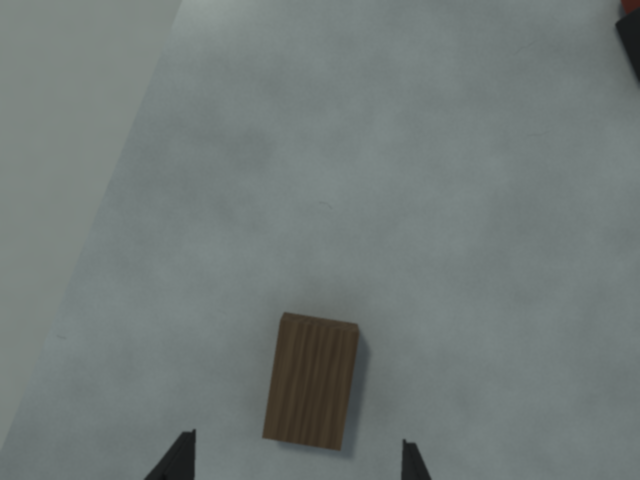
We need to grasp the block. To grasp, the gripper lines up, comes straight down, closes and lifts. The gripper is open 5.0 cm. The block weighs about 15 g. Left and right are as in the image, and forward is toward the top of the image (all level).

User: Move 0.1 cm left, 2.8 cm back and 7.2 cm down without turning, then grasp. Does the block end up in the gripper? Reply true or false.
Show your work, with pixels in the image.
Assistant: Open fingertips: (242, 442) and (372, 449)
Their height above the table: 1.9 cm
Way in: clear.
Between the pads: nothing. They close 0.2 cm short of it.
Answer: false

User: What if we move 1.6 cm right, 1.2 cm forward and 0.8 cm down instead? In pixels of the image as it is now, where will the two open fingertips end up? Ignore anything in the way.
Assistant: (264, 401) and (459, 410)

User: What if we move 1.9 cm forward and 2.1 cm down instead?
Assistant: (214, 361) and (391, 369)

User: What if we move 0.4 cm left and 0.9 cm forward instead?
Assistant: (178, 423) and (384, 433)

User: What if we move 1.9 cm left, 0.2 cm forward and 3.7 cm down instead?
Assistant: (165, 397) and (323, 405)
